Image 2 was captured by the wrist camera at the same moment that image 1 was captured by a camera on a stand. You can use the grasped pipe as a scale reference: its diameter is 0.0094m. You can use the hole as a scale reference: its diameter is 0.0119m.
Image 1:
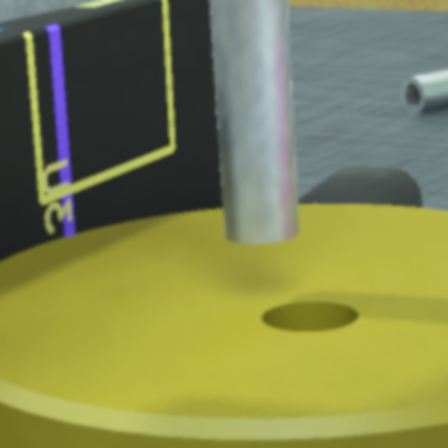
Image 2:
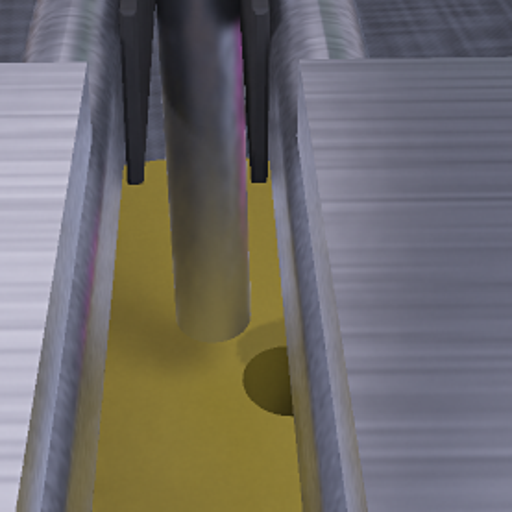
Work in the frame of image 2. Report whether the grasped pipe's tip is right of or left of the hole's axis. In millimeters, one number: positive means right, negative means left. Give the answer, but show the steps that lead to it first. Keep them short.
Lower end at (213, 315), hole at (289, 380)
Gap along the axis ≈ 8.6 mm
Pushed straight in, it lands at (214, 367)
Its miss has a component of 75.4 px left
Scale that way ≈ 7.82 px/mm
Offset = 75.4 / 7.82 = 9.6 mm
=> -9.6
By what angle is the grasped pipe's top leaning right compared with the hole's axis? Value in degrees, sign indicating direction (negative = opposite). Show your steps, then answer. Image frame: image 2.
Lower end at (213, 315)
30 mm back along its center line: (203, 114)
If it were straight, that would be at (211, 114)
The difference has a component of 7.6 px left
At about 8.67 px/mm, that's 7.6 / 8.67 = 0.9 mm
Its top leans asin(0.9 / 30) = 2° that way, so its lower end points right
=> -2
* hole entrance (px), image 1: (309, 316)
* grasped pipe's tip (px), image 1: (262, 234)
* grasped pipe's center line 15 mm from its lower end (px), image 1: (255, 118)
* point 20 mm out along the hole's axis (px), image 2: (292, 254)
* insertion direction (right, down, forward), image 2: [0.01, 0.90, 0.43]
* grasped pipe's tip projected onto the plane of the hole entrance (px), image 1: (264, 297)
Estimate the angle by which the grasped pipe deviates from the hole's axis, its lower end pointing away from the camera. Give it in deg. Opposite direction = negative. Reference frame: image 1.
-1
